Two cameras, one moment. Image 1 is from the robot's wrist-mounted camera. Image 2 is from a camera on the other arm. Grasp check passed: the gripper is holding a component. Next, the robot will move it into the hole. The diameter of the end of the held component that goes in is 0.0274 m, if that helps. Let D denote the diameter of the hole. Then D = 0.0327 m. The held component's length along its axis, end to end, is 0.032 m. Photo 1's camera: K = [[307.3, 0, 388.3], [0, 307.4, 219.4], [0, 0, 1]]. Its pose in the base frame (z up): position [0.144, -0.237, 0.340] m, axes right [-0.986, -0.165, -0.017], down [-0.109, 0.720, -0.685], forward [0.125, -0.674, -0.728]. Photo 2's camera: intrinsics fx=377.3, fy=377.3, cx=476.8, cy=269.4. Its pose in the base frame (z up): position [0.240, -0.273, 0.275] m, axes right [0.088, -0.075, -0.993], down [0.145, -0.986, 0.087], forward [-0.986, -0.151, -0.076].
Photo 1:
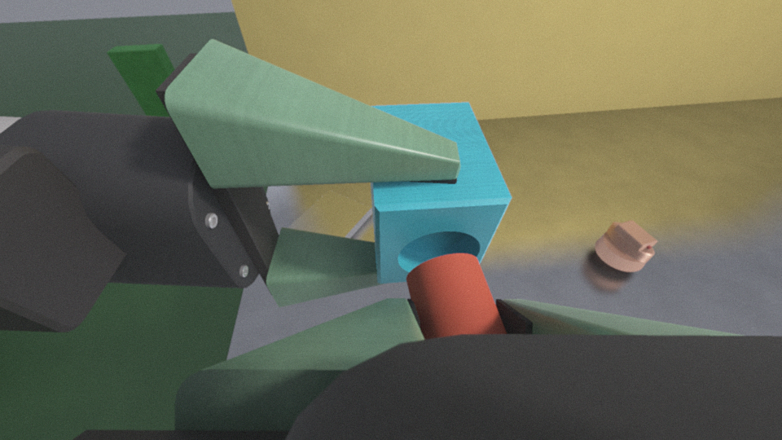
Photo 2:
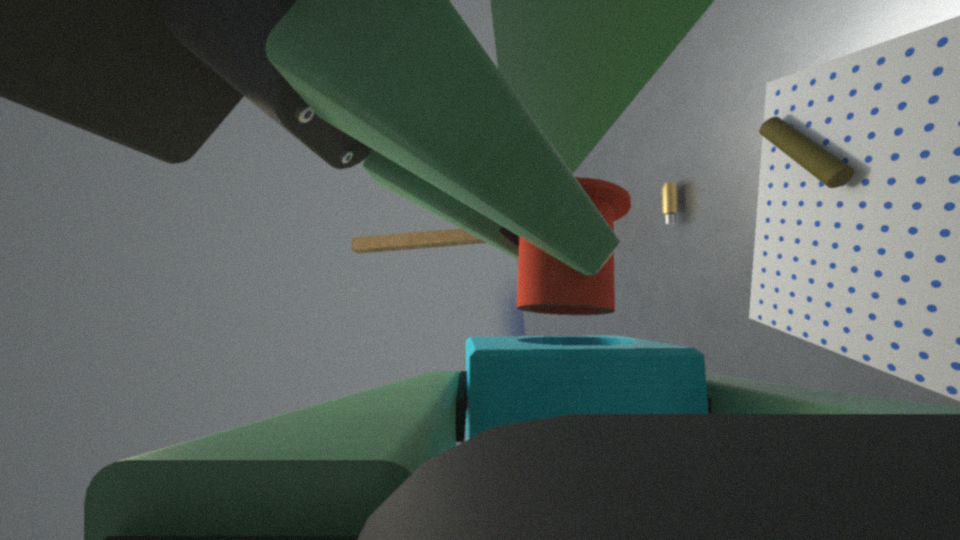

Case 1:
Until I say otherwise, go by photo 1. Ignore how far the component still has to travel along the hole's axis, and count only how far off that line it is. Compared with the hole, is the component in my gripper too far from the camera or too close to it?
It's too close to the camera.
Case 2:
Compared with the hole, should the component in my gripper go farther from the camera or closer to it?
It should go farther from the camera.
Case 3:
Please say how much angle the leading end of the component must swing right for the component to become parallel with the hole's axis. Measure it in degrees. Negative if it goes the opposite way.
+4.8
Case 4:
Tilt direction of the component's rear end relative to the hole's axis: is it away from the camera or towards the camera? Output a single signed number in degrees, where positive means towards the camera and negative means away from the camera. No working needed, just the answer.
-5.4
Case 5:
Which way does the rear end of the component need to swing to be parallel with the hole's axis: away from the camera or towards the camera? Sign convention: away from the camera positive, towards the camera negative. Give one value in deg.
-5.4
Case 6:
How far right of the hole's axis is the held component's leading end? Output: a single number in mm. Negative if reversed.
-0.1
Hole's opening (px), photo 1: [438, 255]
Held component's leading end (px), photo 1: [442, 271]
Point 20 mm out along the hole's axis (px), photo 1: [449, 303]
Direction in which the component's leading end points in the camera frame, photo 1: [-0.19, -0.81, 0.55]
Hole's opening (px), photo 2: [574, 340]
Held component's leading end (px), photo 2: [564, 310]
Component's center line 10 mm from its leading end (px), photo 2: [564, 276]
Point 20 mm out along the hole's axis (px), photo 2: [572, 271]
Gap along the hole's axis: 8.7 mm
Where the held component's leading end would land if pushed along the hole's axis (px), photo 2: [565, 340]
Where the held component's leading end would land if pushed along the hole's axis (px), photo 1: [437, 251]
